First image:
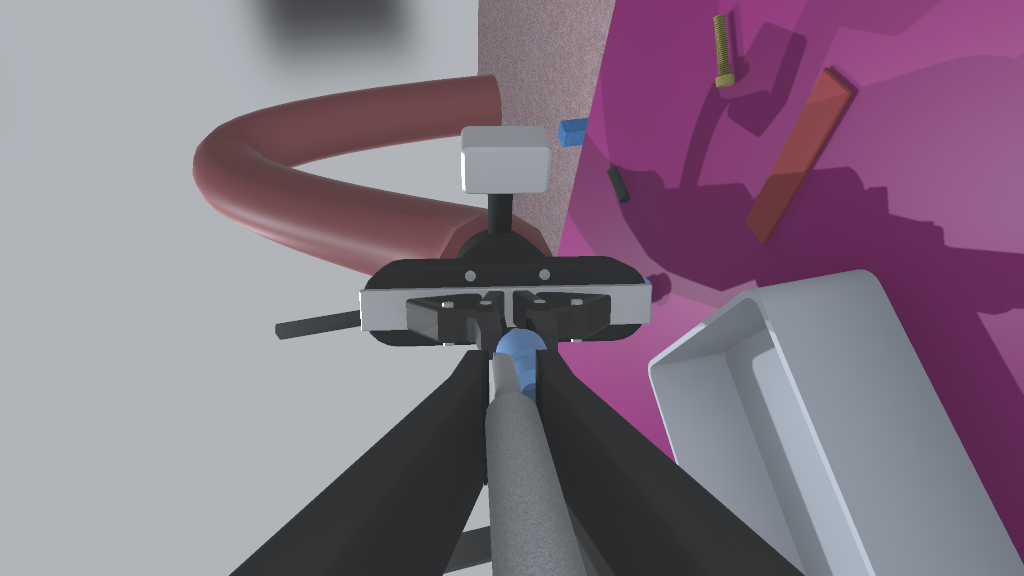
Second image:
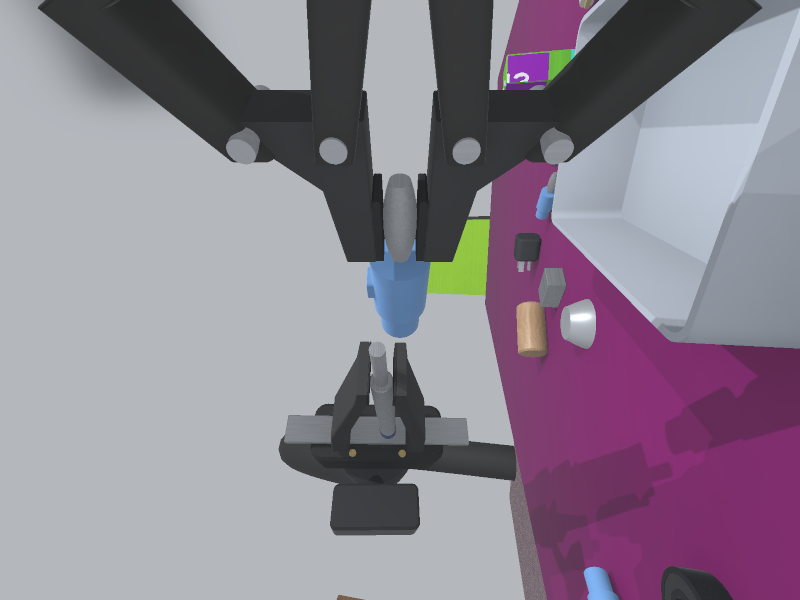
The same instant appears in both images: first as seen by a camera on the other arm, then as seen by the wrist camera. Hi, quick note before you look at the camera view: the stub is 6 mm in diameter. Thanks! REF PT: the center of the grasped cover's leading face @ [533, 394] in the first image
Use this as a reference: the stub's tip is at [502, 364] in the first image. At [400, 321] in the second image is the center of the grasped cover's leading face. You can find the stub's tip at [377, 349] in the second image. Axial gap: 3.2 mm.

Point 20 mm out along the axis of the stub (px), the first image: [499, 342]
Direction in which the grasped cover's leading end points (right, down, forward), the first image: [0.07, 0.16, -0.98]
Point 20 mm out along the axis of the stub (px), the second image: [373, 322]
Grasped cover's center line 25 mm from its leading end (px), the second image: [400, 281]
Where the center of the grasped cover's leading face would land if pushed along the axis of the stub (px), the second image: [400, 325]
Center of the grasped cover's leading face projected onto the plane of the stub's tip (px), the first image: [534, 398]
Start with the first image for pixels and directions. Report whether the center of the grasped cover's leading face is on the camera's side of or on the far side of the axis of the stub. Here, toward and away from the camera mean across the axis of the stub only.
Far side
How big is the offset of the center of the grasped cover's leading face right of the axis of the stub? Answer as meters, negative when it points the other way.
0.0059
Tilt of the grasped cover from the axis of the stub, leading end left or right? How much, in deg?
0°
